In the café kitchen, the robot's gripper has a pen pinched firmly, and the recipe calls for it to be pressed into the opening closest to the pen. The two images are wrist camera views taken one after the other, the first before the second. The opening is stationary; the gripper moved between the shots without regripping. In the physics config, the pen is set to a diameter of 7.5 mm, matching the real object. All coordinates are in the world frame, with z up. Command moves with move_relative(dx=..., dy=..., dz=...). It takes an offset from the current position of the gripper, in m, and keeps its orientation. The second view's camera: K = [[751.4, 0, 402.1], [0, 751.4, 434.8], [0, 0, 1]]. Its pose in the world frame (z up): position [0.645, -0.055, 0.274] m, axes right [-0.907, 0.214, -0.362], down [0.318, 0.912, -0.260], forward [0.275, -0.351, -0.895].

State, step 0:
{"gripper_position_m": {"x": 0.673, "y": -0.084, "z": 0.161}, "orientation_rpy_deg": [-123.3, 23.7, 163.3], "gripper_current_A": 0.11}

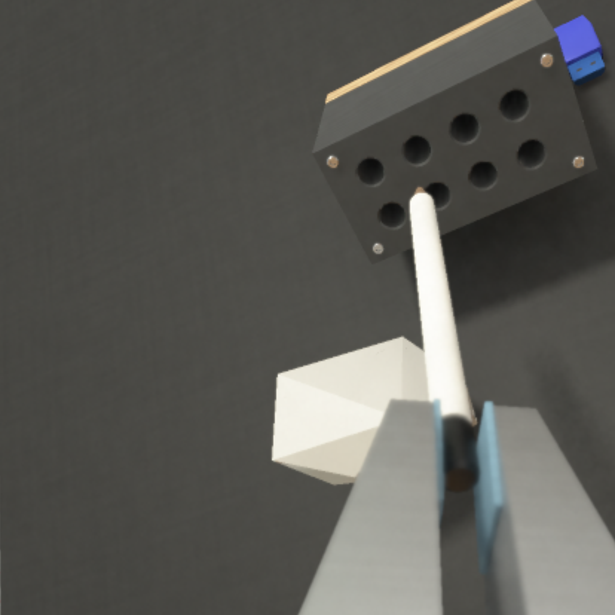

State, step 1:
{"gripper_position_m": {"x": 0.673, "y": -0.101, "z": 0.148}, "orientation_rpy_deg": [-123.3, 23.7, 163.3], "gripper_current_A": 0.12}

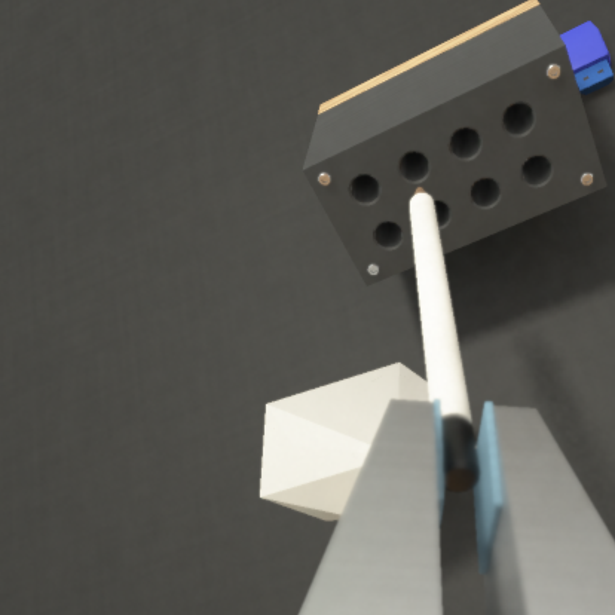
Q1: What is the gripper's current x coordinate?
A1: 0.673
